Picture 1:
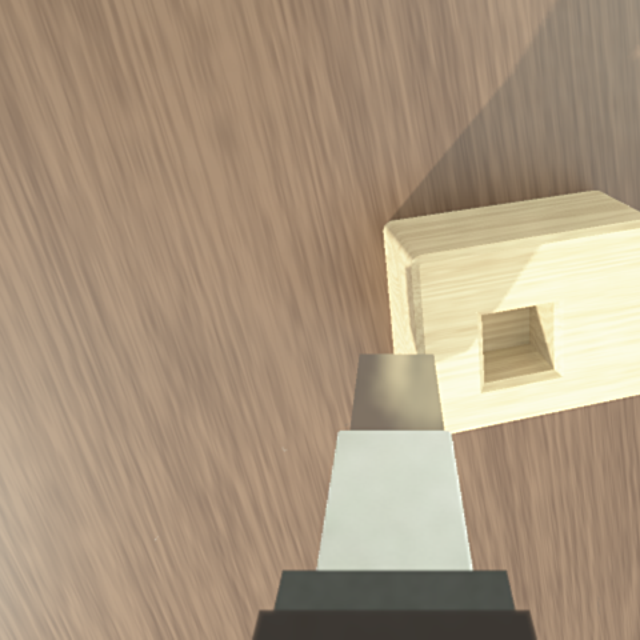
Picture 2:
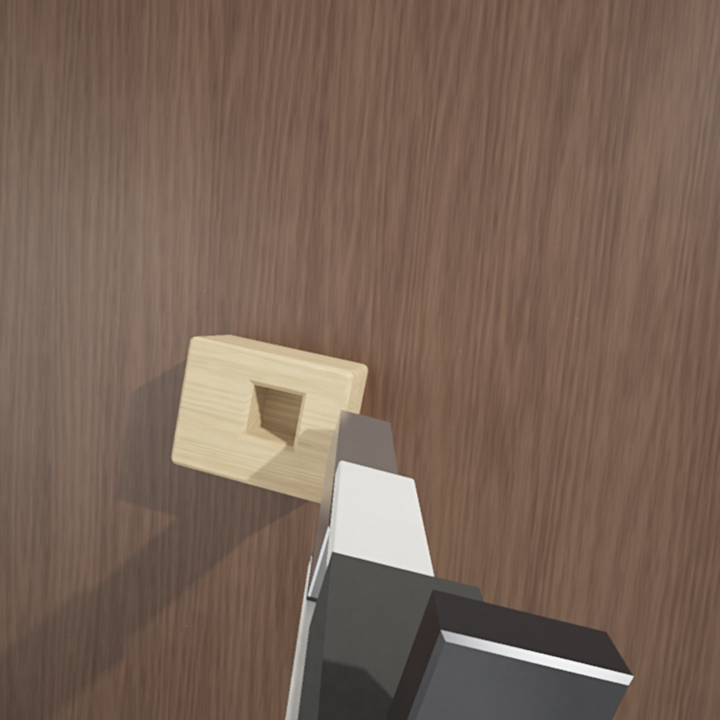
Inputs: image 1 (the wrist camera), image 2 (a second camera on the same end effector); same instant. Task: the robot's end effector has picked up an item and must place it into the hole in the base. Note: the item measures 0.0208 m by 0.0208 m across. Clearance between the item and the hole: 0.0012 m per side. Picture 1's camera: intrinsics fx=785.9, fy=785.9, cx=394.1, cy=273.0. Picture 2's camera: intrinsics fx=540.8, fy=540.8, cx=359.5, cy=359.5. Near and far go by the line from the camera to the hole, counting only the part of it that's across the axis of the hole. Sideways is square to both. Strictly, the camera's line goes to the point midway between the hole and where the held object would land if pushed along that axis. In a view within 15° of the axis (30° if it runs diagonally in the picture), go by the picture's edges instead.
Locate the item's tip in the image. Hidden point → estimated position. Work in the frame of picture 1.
(396, 388)
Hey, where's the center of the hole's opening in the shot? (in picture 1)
(521, 345)
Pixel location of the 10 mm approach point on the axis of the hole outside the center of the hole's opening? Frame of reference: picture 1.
(534, 360)
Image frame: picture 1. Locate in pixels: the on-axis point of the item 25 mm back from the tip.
(396, 426)
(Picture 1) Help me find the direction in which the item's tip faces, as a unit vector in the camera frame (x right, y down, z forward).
[0.00, -0.24, 0.97]
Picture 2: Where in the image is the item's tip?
(358, 438)
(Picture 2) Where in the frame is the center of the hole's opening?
(272, 416)
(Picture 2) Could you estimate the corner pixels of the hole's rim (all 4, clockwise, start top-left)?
(252, 384), (301, 396), (292, 447), (243, 435)
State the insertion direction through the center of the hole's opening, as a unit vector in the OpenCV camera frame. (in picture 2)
[0.20, -0.07, 0.98]
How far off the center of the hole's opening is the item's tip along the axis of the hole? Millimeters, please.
7.8 mm
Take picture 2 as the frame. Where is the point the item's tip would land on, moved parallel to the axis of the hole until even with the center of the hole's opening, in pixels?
(362, 434)
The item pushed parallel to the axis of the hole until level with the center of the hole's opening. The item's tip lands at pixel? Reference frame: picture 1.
(390, 375)
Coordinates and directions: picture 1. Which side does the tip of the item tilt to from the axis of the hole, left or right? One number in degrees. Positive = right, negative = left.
8
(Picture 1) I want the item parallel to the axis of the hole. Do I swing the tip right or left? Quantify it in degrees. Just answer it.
Left, 8°
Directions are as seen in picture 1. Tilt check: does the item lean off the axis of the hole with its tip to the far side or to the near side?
Far side
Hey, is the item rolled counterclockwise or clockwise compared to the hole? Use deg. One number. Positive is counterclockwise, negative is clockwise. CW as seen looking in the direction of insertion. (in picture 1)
-5
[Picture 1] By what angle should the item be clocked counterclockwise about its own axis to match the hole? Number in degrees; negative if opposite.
5
